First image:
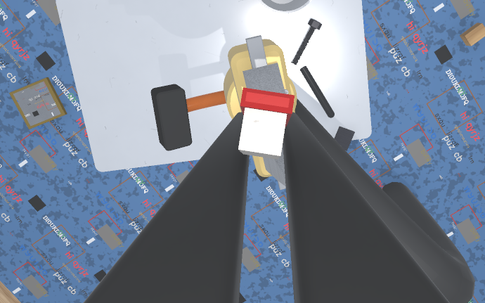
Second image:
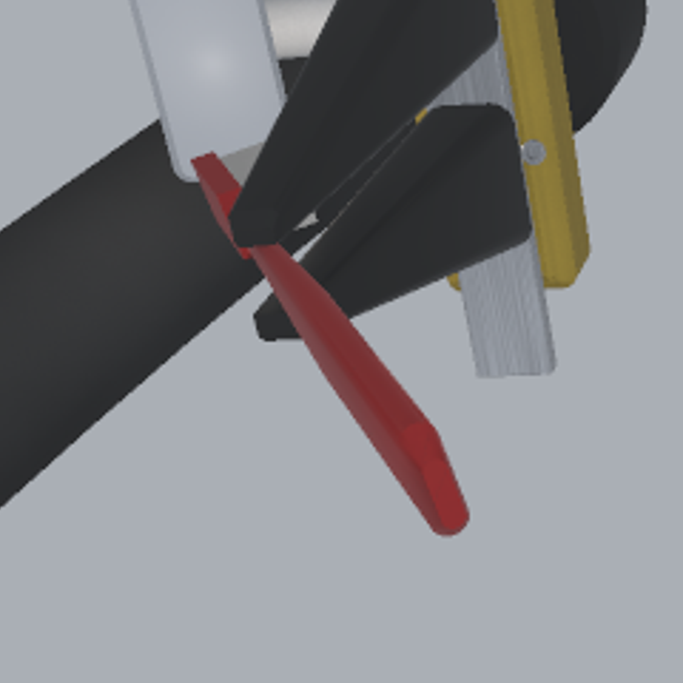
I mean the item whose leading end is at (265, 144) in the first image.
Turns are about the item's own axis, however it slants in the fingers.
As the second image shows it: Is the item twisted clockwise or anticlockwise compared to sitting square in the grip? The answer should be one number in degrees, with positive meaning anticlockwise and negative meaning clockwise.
9
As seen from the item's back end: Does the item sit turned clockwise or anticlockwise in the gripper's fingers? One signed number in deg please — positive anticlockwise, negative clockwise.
-9
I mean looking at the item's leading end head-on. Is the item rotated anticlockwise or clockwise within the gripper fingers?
Anticlockwise
